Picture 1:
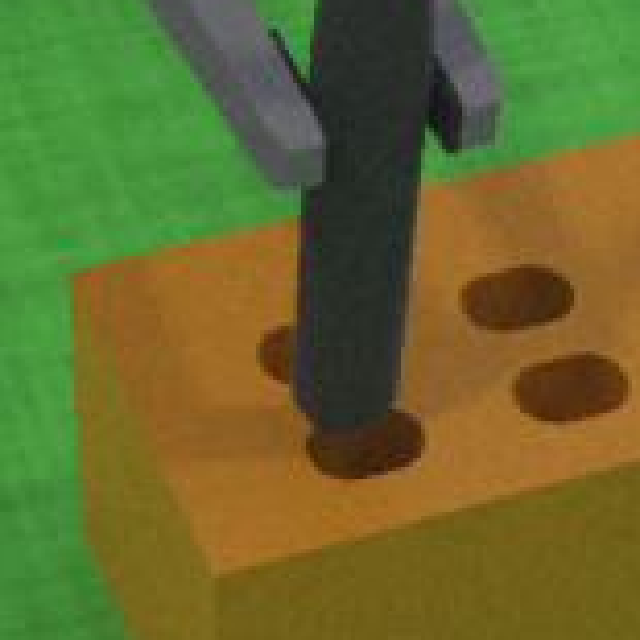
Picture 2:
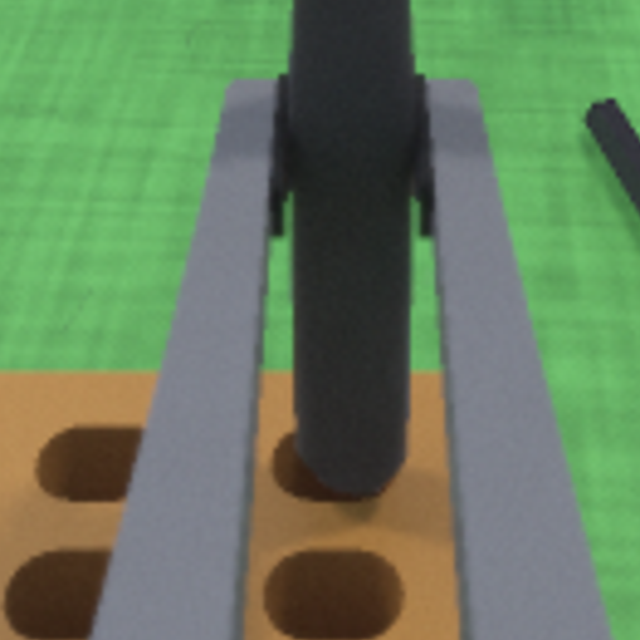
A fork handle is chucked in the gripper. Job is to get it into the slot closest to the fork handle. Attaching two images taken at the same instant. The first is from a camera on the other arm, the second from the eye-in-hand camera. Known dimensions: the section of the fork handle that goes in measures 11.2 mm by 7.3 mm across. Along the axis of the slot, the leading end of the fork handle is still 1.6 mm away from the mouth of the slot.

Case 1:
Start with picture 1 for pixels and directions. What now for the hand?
Turn the fork handle 14° counterclockwise, as seen from its top. Shift the fork handle 2.7 mm right and 1.8 mm toward the camera. Then guide it straight in.

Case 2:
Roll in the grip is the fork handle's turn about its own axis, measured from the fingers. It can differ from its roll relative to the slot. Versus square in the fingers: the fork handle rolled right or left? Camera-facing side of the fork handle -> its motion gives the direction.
left
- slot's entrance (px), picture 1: (365, 443)
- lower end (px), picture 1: (342, 417)
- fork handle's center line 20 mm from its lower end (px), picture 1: (354, 271)
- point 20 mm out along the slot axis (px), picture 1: (379, 299)
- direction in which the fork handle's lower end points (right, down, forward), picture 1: [-0.03, 0.52, 0.85]
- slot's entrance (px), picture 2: (335, 462)
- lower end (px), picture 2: (351, 473)
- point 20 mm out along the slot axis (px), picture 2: (334, 308)
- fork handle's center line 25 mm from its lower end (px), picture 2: (351, 275)
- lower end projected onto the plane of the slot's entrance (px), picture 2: (351, 485)
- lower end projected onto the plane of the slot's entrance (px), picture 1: (341, 428)
